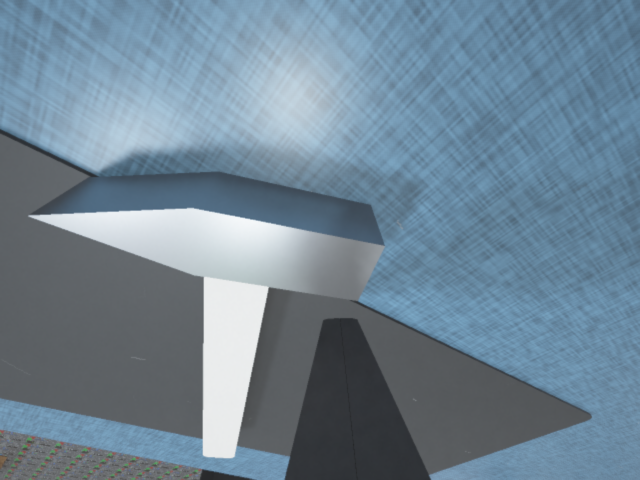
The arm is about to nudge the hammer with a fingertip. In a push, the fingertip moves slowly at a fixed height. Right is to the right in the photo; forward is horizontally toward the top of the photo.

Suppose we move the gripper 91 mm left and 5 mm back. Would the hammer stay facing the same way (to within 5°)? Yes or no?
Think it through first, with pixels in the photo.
The push goes from (339, 320) to (155, 329).
In the photo, it goes mostly left.
The center of mass is at (250, 258).
The push's line passes below the center of mass.
Pushing left, below the center of mass, turns it clockwise.
Answer: No

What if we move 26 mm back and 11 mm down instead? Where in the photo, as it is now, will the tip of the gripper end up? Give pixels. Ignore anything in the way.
(336, 333)
